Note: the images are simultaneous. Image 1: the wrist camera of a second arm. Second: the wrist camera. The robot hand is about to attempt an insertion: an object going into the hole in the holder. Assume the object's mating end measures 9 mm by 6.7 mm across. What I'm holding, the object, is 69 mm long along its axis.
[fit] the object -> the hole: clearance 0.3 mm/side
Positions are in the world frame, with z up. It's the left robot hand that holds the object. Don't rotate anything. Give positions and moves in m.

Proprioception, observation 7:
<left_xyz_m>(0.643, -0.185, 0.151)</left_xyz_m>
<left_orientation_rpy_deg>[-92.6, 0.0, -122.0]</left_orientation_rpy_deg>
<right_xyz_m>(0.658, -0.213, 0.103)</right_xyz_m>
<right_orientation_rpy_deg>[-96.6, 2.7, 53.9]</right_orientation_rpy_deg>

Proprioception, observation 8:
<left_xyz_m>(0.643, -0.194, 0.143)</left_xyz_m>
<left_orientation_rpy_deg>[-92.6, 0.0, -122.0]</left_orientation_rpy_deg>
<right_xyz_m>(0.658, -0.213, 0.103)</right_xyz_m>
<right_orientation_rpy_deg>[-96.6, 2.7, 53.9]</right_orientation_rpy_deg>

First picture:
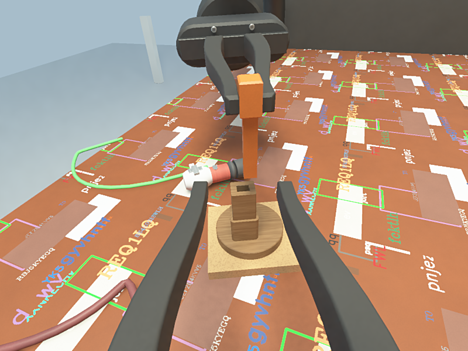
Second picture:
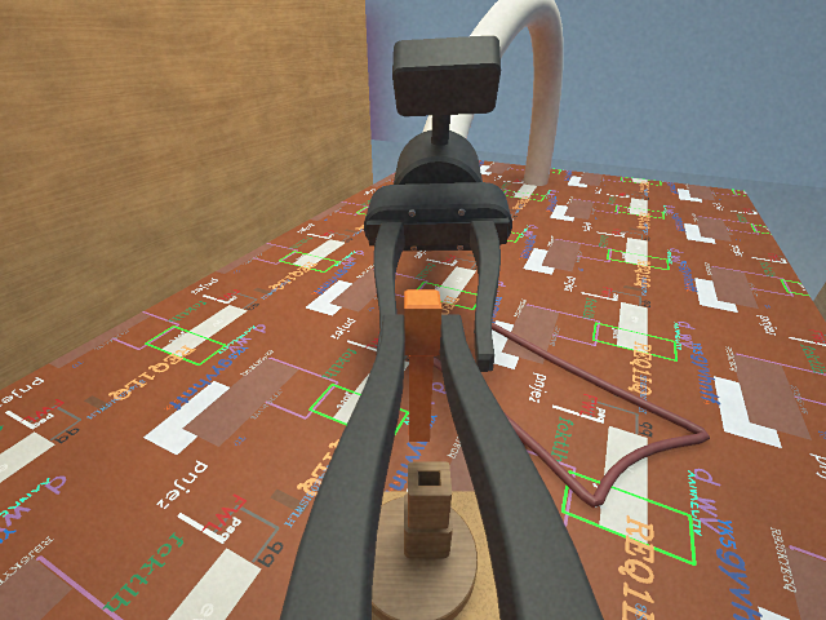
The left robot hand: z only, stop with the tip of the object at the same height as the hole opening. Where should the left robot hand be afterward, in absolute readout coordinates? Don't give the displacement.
(0.643, -0.194, 0.125)
